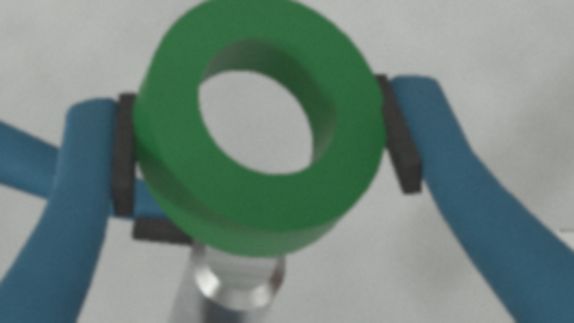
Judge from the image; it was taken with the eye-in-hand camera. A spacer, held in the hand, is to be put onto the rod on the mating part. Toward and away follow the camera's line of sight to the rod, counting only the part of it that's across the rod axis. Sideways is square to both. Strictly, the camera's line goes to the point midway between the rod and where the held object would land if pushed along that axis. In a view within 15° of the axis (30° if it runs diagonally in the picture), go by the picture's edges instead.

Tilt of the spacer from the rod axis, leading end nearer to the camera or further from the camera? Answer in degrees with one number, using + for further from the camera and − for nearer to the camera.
3

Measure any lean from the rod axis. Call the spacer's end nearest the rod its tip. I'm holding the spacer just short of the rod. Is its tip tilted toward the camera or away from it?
Away from the camera.

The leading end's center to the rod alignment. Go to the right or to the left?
Right

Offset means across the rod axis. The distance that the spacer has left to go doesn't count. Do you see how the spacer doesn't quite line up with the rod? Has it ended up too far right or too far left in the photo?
It's ended up too far left.

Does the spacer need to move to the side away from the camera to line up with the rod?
Yes

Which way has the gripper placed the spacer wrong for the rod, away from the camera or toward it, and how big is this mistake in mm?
Toward the camera, 2.6 mm.

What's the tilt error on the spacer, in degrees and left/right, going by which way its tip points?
7° left

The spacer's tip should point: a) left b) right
b
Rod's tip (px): (240, 254)
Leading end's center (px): (247, 134)
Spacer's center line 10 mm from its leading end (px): (268, 102)
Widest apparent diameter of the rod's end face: 75 px
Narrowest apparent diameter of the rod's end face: 68 px
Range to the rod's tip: 18.2 cm
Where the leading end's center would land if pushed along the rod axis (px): (204, 255)
